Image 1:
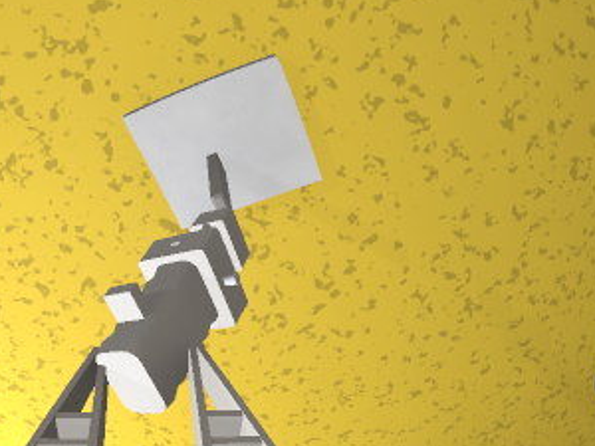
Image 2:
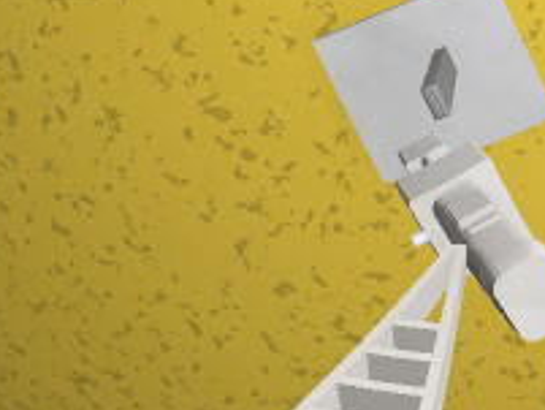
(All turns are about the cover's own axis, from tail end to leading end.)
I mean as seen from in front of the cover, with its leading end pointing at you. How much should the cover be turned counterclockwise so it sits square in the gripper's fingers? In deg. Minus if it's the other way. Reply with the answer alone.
28

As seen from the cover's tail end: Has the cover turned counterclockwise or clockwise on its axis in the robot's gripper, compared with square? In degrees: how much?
28° counterclockwise

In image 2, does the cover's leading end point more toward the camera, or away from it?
away
